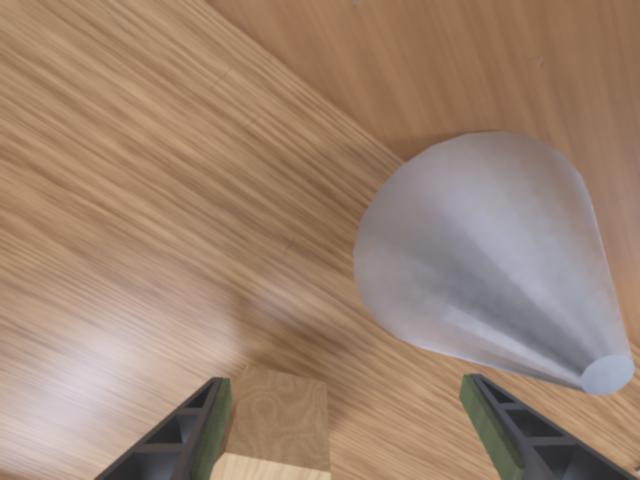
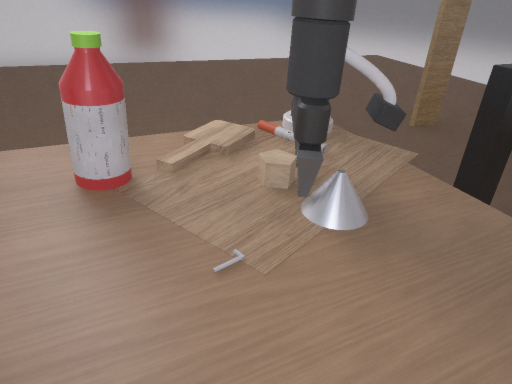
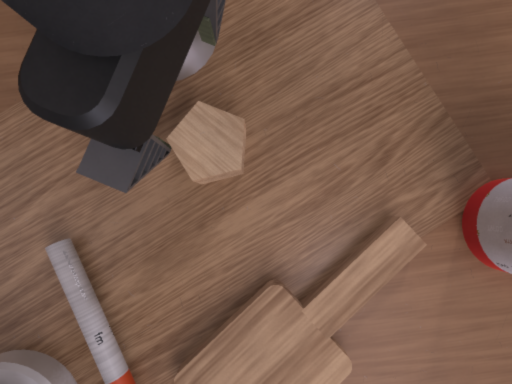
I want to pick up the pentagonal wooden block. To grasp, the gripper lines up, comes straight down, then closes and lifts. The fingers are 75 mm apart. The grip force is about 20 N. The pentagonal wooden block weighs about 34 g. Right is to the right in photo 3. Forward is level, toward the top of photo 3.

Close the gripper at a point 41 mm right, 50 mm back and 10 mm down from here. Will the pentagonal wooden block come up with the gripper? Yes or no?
No
